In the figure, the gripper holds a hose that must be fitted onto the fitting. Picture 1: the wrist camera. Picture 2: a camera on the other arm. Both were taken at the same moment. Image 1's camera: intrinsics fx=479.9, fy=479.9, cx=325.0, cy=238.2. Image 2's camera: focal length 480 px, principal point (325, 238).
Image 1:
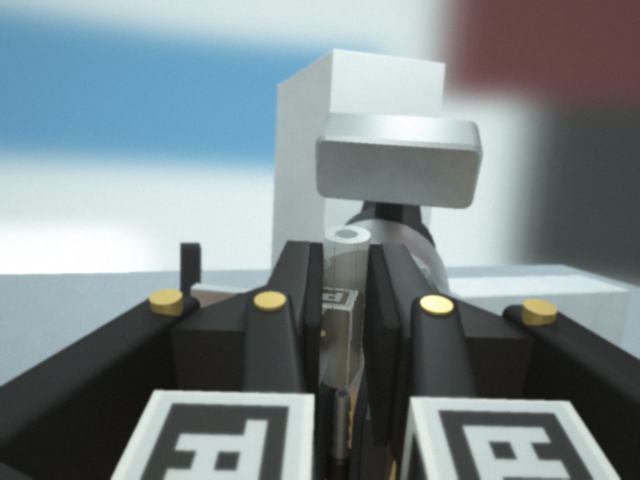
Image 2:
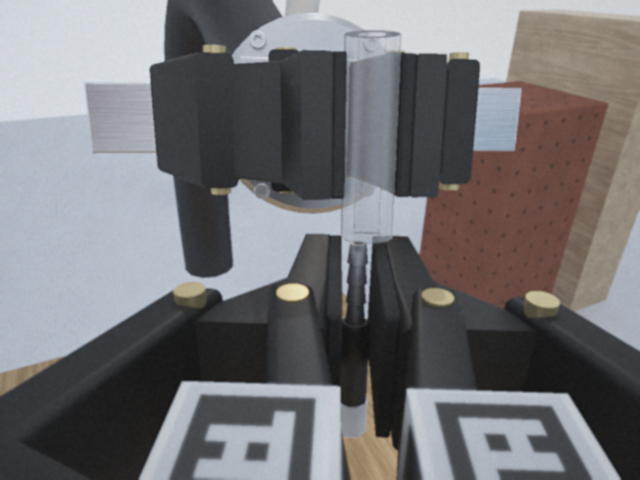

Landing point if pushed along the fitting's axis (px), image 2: (365, 248)
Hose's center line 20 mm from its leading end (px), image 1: (343, 298)

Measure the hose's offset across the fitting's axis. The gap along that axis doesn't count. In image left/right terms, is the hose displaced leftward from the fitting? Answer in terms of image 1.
Yes

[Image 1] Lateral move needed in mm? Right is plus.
0.8 mm

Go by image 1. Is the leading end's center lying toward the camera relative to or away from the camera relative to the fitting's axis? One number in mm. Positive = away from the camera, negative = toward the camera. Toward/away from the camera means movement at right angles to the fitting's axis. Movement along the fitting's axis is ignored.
3.5

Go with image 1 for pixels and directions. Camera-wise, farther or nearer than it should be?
Farther
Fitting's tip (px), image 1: (342, 393)
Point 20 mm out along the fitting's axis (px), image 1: (346, 313)
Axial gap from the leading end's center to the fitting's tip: 2.1 mm
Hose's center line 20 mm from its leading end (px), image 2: (369, 125)
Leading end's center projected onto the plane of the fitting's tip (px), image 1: (339, 383)
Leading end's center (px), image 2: (366, 237)
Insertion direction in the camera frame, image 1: [-0.02, 0.94, 0.35]
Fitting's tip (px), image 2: (358, 242)
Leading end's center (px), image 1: (339, 375)
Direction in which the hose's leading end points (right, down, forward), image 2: [-0.01, 0.97, 0.26]

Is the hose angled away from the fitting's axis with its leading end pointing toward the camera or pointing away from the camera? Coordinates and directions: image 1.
Away

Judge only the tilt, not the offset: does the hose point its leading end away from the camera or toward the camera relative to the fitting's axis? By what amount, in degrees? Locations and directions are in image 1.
2° away
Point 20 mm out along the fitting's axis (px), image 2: (363, 136)

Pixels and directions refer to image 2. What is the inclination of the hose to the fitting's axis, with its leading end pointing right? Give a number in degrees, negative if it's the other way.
1
